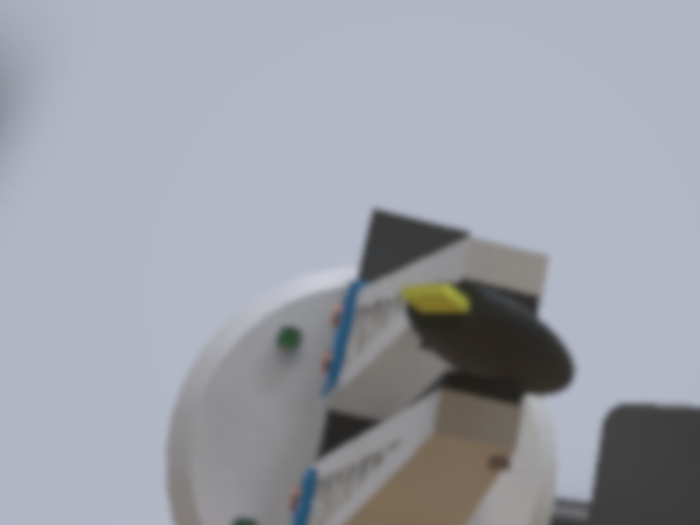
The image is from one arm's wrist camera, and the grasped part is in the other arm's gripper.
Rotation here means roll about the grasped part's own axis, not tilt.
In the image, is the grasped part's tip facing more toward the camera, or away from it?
toward
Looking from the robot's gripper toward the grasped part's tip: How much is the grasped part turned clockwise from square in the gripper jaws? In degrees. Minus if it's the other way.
5
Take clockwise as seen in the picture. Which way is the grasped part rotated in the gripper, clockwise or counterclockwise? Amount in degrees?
counterclockwise, 5°
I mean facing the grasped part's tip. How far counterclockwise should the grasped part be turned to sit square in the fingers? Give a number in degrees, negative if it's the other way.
-5
